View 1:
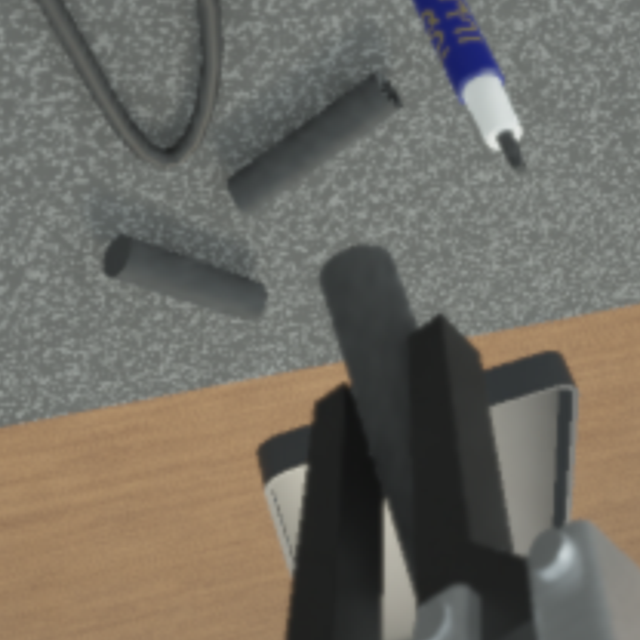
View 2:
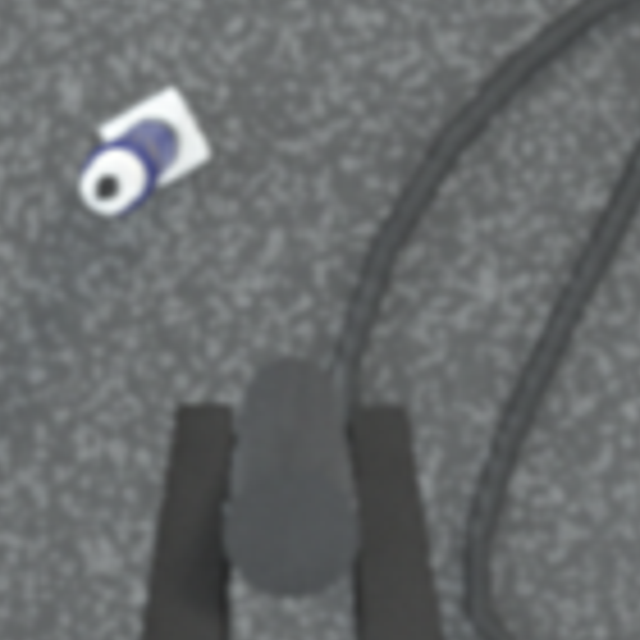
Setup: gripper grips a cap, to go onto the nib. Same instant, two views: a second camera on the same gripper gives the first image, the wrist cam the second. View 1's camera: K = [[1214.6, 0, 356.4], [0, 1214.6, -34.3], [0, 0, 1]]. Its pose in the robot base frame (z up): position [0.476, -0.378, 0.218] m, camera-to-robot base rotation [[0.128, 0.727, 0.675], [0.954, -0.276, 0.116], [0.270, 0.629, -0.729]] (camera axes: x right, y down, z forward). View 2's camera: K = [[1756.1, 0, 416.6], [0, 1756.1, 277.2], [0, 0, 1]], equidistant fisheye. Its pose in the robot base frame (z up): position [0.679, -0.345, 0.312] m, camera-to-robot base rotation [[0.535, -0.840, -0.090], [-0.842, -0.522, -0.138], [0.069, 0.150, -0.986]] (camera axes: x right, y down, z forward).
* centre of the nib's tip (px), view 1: x=520, y=169
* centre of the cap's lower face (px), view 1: x=355, y=268
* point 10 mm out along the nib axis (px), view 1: x=542, y=214
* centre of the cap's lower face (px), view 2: x=291, y=406
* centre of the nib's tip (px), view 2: x=101, y=192
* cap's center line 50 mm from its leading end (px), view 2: x=291, y=529
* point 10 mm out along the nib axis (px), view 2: x=92, y=201
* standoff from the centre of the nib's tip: 14.1 mm
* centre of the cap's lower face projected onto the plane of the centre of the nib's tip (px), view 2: x=292, y=381
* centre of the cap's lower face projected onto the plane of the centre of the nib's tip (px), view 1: x=332, y=198

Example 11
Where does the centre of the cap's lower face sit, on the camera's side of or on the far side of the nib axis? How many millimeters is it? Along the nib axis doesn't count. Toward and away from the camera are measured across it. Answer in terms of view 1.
camera's side, 12.6 mm

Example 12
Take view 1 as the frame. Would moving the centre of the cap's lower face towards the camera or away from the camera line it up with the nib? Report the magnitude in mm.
away, 12.6 mm
